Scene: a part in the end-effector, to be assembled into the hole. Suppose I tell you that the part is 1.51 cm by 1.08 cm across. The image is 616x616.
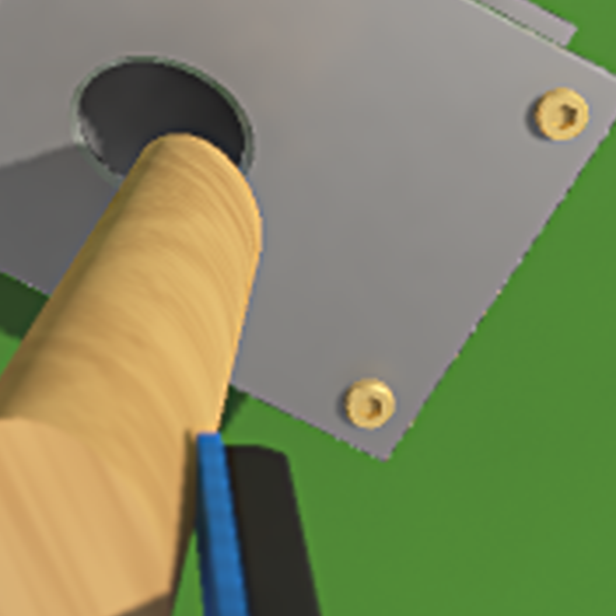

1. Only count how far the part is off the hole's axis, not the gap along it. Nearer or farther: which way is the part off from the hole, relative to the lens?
Farther

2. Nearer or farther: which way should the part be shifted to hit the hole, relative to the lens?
Nearer

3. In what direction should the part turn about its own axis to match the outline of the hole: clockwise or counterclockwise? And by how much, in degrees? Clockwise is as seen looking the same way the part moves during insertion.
Counterclockwise, 34 deg

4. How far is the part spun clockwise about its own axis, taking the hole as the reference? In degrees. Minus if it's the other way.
34

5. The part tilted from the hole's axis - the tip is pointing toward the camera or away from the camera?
Away

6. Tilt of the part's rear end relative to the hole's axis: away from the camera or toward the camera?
Toward

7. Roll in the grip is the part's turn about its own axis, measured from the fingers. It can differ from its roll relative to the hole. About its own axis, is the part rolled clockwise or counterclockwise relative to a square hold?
Counterclockwise

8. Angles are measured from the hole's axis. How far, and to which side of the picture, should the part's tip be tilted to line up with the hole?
9° to the left
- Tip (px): (196, 212)
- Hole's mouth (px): (161, 132)
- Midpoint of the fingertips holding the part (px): (80, 472)
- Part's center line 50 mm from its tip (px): (105, 432)
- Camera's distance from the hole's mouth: 15.5 cm
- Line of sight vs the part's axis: 16 deg
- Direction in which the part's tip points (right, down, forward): [0.19, -0.13, 0.97]
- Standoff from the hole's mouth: 13 mm
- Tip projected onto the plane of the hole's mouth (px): (187, 159)
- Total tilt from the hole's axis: 13 deg
